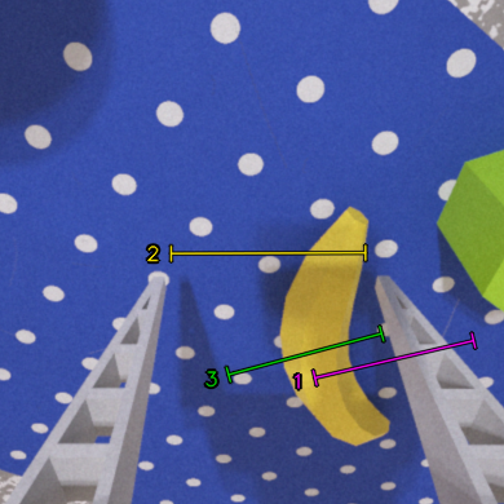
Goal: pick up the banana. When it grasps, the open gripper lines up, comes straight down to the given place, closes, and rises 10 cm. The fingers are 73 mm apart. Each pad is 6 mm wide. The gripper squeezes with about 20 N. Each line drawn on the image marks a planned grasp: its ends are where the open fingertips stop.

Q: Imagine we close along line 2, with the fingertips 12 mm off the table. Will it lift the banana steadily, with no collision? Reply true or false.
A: false
